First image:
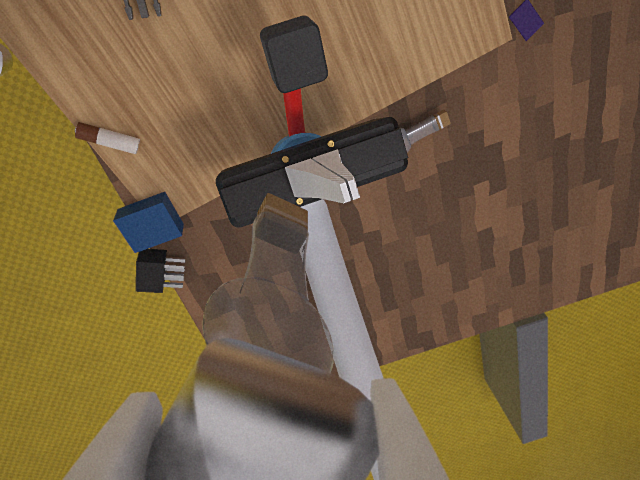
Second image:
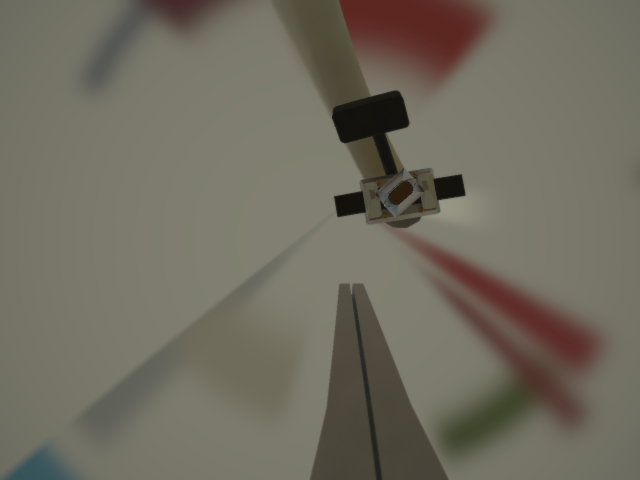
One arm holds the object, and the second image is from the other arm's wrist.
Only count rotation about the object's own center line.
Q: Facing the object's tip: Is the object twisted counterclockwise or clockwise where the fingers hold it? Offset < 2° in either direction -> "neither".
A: counterclockwise

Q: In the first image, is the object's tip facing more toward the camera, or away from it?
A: away

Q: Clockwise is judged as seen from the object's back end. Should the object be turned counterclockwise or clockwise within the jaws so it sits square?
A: counterclockwise

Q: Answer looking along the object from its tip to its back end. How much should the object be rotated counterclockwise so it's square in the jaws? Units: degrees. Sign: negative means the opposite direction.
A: -31
